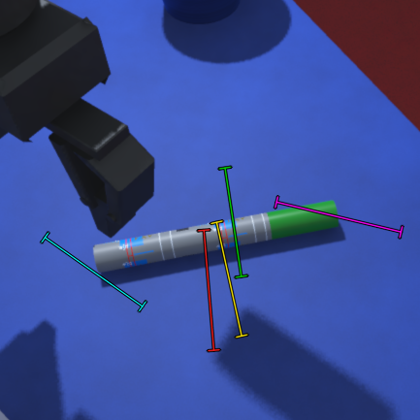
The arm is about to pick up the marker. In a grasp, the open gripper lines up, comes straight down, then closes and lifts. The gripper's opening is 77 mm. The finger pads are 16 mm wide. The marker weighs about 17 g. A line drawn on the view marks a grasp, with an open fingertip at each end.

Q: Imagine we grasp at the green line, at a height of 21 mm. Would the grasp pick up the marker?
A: No
